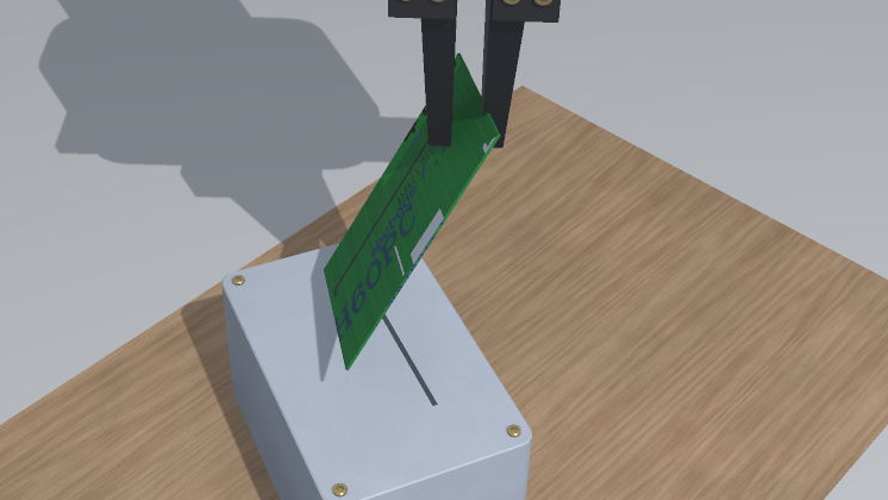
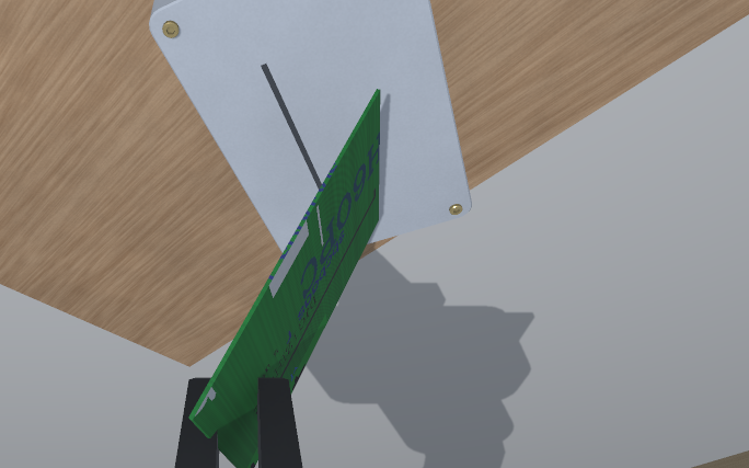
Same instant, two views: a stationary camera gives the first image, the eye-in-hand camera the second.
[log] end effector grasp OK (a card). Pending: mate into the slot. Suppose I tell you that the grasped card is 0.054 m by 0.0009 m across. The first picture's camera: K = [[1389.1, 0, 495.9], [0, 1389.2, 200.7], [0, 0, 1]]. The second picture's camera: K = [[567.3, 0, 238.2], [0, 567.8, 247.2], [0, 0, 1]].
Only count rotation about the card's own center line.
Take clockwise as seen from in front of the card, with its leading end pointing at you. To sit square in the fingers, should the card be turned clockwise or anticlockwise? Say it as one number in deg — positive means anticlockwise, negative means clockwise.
+13
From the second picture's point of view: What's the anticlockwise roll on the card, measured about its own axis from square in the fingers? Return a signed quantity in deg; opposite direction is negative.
+13
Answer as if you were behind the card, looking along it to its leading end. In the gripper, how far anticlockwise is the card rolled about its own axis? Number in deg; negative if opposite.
+13
